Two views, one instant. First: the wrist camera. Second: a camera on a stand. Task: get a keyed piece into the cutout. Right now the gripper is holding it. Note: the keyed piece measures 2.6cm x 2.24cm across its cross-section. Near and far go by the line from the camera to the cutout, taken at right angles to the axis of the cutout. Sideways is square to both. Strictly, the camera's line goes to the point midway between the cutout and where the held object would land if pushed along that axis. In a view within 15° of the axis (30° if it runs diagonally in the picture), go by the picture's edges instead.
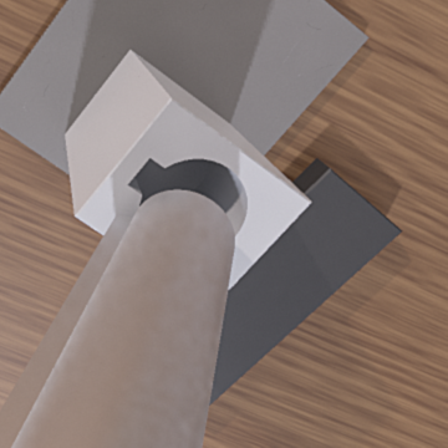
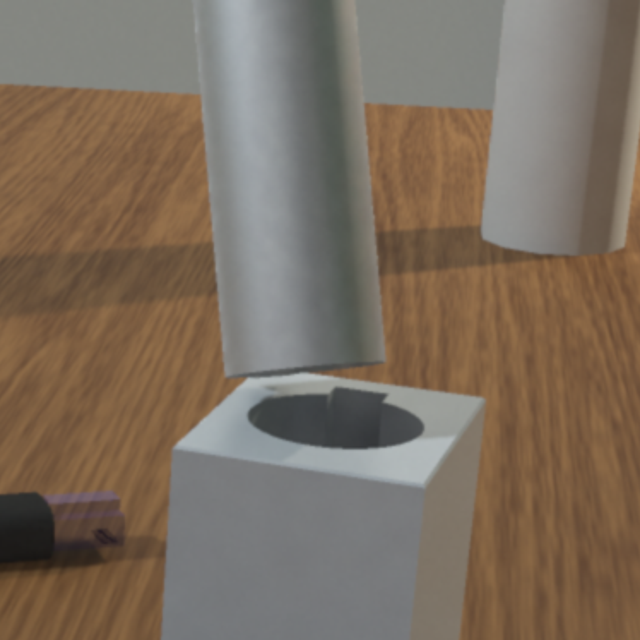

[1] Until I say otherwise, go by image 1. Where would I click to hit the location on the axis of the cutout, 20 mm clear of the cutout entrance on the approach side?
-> (217, 252)
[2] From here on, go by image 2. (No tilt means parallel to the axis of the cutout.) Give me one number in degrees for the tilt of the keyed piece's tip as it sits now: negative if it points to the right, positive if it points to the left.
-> -10°
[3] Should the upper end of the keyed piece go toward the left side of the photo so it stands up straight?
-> No
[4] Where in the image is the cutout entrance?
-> (335, 420)
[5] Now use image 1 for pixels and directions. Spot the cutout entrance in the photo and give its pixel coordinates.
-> (193, 209)
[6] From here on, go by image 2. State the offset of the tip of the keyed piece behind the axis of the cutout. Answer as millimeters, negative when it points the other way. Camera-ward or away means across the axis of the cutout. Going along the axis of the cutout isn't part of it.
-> 2
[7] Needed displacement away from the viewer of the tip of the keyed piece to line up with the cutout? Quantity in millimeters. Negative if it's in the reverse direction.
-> -2
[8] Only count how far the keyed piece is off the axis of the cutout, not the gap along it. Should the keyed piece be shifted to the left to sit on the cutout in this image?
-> No
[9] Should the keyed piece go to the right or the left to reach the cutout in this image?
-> The right
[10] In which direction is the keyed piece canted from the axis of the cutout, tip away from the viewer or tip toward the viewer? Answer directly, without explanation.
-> Toward
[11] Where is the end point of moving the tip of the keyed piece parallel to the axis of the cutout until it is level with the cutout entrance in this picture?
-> (301, 413)
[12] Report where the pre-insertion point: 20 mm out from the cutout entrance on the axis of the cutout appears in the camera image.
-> (347, 282)
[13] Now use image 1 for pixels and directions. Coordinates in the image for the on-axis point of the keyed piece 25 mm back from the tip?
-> (160, 300)
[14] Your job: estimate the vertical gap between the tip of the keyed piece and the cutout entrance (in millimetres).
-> 6
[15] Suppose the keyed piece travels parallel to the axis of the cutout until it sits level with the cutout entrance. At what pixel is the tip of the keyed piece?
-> (175, 224)
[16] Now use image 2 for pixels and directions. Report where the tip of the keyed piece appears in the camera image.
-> (305, 369)
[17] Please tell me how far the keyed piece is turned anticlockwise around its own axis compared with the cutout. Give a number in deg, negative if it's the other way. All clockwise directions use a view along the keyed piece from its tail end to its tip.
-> 36
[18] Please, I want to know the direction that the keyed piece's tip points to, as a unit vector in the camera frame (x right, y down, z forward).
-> [0.09, 1.00, 0.00]
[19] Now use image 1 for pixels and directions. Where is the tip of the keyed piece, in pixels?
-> (181, 237)
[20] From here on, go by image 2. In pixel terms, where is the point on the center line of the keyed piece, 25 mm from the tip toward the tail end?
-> (289, 192)
